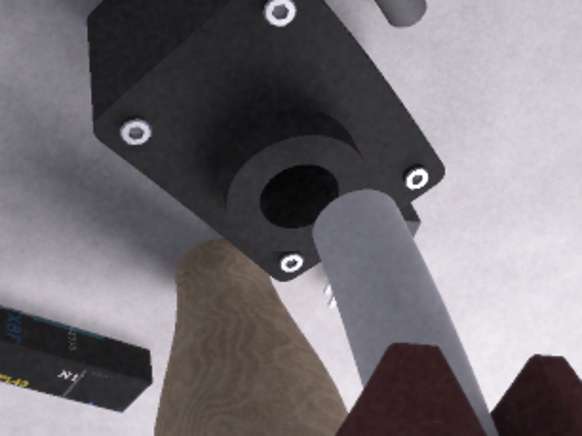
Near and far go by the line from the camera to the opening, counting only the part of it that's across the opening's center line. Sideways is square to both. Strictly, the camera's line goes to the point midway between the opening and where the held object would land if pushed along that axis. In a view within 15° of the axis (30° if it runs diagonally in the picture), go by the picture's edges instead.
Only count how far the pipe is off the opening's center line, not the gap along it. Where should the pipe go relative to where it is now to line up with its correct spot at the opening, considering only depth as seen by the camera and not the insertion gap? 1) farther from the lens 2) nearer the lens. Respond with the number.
1
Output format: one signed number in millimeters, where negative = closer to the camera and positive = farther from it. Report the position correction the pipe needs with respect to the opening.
3.1
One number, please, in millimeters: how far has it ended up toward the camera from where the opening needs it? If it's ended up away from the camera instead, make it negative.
+3.1 mm
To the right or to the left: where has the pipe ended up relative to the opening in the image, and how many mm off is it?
To the right, 6.4 mm
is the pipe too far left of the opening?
no
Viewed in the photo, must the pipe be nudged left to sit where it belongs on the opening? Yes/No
Yes
